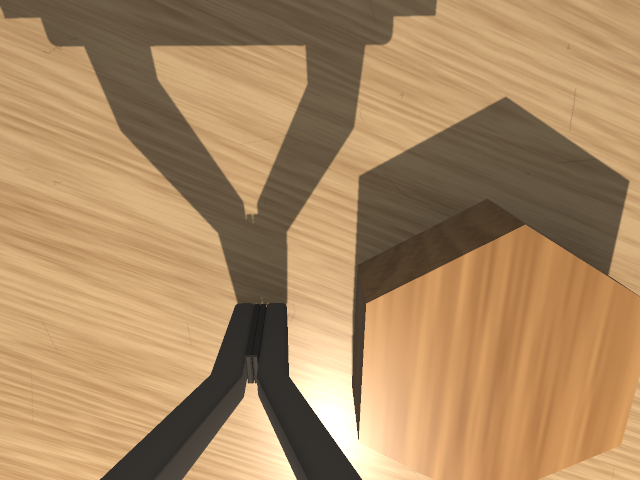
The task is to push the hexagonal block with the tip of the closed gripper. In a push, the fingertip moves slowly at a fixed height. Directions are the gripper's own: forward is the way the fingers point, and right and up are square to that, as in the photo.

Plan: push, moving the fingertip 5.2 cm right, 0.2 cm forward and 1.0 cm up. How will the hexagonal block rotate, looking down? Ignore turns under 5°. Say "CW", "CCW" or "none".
CW

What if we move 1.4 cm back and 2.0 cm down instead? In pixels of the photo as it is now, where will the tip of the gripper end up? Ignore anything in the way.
(261, 398)
